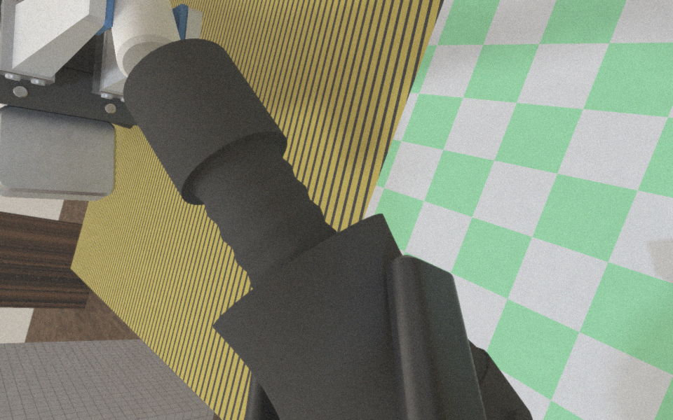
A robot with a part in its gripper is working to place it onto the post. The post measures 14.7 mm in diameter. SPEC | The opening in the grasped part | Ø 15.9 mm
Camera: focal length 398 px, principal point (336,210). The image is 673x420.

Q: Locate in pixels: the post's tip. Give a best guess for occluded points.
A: (153,65)
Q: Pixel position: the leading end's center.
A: (180,82)
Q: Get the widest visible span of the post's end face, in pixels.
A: 60 px
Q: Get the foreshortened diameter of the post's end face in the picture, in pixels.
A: 44 px
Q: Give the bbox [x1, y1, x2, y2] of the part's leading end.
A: [122, 37, 230, 120]
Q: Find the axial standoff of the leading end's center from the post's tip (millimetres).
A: 13 mm
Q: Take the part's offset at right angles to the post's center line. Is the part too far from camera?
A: No
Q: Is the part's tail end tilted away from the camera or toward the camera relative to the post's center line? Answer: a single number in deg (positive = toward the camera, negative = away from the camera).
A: -9
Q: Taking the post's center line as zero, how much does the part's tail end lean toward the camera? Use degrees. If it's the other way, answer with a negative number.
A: -9
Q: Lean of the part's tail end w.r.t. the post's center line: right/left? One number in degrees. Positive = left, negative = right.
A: -16
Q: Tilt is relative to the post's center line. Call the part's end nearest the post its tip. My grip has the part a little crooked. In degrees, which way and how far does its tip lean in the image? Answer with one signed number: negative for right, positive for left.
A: 16°
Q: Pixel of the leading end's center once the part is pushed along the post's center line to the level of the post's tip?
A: (169,42)
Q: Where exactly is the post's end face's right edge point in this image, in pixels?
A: (181,62)
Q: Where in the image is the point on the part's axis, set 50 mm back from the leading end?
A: (311,283)
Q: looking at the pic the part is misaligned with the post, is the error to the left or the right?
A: to the right
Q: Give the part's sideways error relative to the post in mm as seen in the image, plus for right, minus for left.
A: +5 mm
